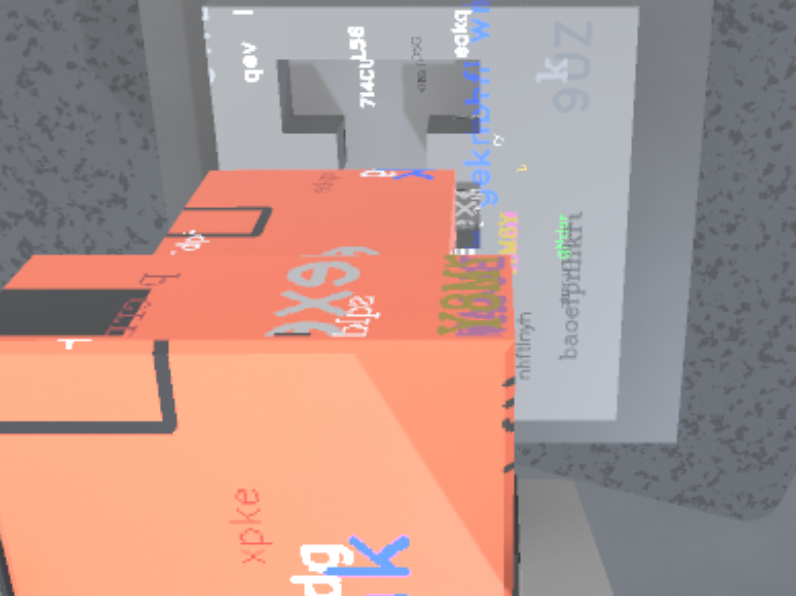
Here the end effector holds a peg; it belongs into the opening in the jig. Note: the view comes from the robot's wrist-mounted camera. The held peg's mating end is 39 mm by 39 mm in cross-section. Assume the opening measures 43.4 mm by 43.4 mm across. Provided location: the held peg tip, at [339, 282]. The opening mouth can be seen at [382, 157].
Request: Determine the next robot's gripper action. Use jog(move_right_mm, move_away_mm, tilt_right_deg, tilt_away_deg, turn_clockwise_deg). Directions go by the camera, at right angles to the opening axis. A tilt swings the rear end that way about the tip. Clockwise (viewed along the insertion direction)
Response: jog(1.4, 0.8, 0, 0, 0)
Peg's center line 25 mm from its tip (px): [321, 349]
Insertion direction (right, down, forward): [0.00, -0.45, 0.89]
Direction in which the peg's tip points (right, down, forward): [0.00, -0.45, 0.89]
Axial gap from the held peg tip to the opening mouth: 72 mm
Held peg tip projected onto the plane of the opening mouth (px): [377, 152]
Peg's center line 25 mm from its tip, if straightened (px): [320, 349]
